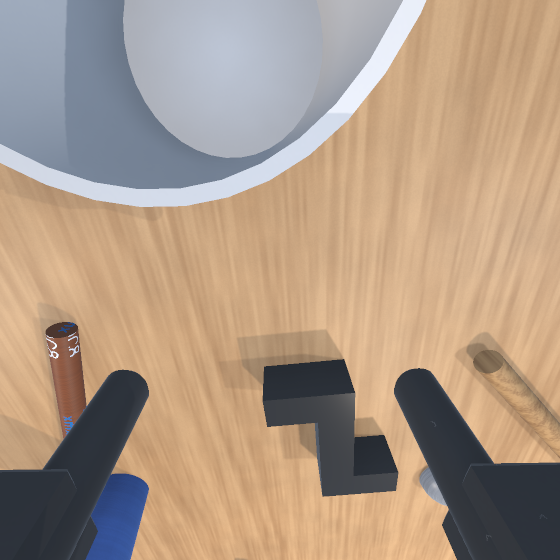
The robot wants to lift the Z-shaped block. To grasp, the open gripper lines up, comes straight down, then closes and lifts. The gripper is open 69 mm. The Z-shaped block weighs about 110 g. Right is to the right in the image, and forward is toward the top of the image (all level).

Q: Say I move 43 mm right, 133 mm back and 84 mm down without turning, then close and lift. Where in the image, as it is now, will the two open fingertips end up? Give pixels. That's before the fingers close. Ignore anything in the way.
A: (286, 429) and (377, 428)

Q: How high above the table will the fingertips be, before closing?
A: 11 mm

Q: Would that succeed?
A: Yes

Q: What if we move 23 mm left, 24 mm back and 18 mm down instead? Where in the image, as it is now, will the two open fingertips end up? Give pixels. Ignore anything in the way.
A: (117, 395) and (302, 393)

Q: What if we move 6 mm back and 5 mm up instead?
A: (147, 415) and (396, 413)

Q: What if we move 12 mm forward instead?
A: (140, 351) and (400, 350)

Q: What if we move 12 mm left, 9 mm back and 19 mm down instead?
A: (141, 361) and (335, 361)
